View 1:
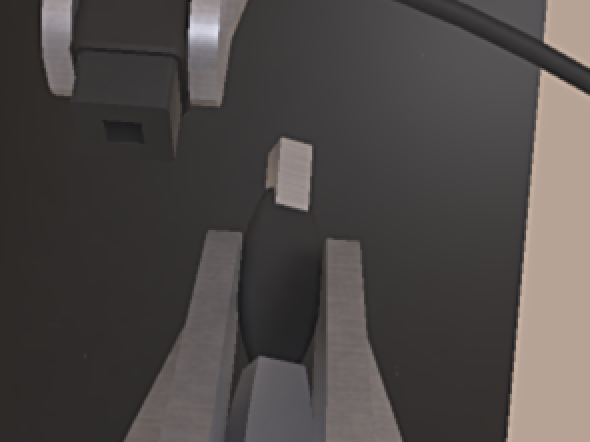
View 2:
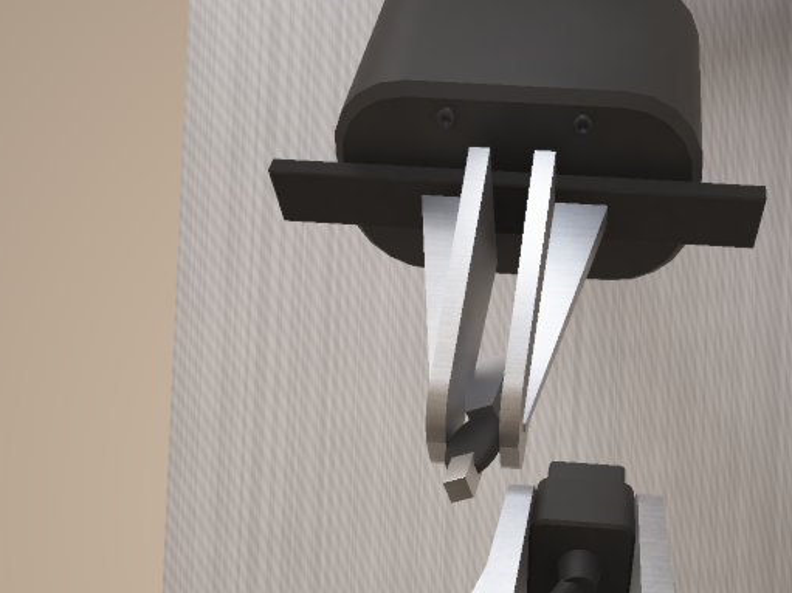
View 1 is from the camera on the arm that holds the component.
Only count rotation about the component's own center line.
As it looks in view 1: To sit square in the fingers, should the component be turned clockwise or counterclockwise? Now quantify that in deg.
20.3° counterclockwise

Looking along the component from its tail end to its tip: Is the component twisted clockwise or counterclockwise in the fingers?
clockwise

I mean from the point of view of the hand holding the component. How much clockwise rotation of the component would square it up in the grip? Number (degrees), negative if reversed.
-20.3
